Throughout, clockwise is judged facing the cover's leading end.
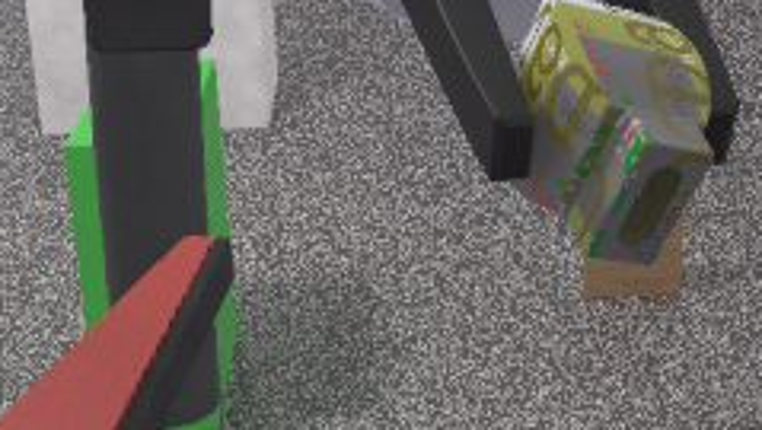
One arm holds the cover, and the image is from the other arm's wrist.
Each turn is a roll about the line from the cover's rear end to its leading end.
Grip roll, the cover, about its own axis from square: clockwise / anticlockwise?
clockwise

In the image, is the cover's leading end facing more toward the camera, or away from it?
toward
